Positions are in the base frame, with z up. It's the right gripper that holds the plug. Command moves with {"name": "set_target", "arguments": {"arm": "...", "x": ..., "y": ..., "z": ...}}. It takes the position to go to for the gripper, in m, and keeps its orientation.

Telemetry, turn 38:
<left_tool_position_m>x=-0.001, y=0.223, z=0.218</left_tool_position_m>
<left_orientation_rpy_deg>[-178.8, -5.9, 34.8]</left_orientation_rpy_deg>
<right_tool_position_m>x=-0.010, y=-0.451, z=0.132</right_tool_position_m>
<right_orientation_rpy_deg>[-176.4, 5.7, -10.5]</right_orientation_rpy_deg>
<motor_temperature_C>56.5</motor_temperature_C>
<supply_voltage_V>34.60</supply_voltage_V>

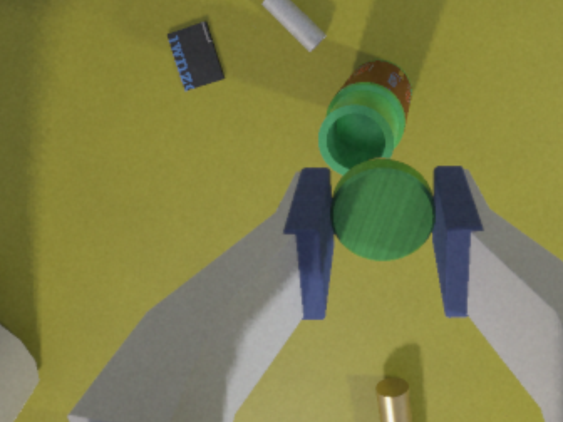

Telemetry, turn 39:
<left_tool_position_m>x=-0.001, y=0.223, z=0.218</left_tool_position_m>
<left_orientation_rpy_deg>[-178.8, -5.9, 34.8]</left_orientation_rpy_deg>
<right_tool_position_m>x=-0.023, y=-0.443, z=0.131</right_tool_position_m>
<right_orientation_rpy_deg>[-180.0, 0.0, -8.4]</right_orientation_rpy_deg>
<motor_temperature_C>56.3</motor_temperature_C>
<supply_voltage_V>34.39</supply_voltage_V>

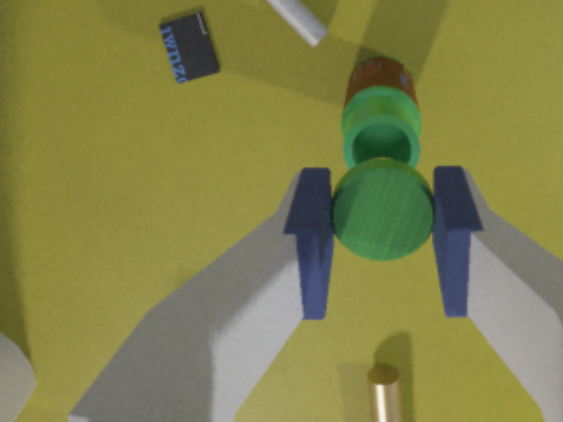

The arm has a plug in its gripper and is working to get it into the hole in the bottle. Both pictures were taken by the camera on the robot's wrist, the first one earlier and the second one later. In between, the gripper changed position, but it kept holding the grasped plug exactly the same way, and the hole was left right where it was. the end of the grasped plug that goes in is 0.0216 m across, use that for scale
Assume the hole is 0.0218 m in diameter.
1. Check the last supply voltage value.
34.39 V

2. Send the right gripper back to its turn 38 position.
{"name": "set_target", "arguments": {"arm": "right", "x": -0.010, "y": -0.451, "z": 0.132}}
